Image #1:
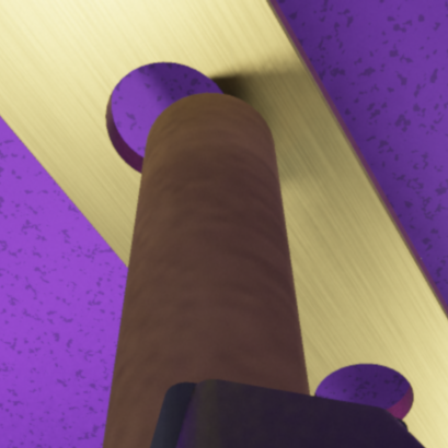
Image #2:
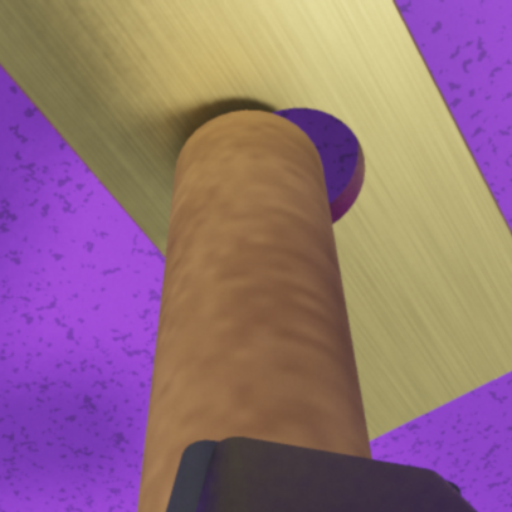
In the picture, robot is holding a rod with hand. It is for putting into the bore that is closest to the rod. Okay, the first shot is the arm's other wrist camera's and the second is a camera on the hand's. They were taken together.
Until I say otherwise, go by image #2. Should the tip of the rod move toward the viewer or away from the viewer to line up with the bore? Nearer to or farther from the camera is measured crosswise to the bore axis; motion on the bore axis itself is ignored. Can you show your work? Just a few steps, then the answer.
Image #2: tip at (248, 174), bore at (294, 176)
Image #1: tip at (210, 149), bore at (168, 125)
Let g be the gap along the axis, d the offset away from image #2's camera, and s the offset to the right in image #2
s ≈ -6.0 mm
In image #2 it looks -1.9 mm out along the axis: 0.48 g + 0.88 d + 0.04 s = -1.9
In image #1 it looks 1.5 mm out along the axis: 0.43 g - 0.78 d + 0.46 s = 1.5
Solving: g = 3.3 mm, d = -3.7 mm
Answer: away
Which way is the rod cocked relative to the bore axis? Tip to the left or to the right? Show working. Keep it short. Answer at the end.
Tip at (248, 174)
30 mm back along its center line: (252, 304)
If it were straight, that would be at (274, 306)
The difference has a component of 20.7 px to the left
At about 9.33 px/mm, that's 20.7 / 9.33 = 2.2 mm
Its back end leans asin(2.2 / 30) = 4° that way, so its tip points to the right
Answer: right
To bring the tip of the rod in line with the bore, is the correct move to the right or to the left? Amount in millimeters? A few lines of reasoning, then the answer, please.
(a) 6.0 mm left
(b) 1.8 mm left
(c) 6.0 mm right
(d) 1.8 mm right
Tip at (248, 174), bore at (294, 176)
Gap along the axis ≈ 3.3 mm
Pushed straight in, it lands at (246, 163)
Its miss has a component of 43.6 px to the left
Scale that way ≈ 7.31 px/mm
Offset = 43.6 / 7.31 = 6.0 mm
Answer: c
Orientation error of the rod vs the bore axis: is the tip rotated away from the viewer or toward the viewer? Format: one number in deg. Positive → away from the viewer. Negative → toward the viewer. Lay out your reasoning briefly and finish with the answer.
If it were straight, the rod would be seen about 28° from end-on
It's seen about 27° from end-on
Its back end leans 28 - 27 = 1° toward the viewer, so its tip points away from the viewer
Answer: 1
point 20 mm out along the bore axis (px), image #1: (150, 188)
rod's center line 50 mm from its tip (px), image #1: (210, 373)
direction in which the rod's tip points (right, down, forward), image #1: [-0.01, -0.64, 0.77]
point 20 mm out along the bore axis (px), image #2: (316, 254)
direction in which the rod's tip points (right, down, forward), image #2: [-0.01, -0.64, 0.77]
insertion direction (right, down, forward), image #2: [-0.09, -0.65, 0.76]
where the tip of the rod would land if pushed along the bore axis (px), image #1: (211, 139)
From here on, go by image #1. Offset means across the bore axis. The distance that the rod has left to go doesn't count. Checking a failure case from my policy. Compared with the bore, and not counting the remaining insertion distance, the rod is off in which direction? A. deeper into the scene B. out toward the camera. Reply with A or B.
A
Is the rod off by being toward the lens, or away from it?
Away from the lens, 0.6 mm.
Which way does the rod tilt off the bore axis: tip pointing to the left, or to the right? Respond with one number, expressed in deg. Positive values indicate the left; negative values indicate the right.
5
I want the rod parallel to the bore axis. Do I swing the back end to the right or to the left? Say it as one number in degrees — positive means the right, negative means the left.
-5
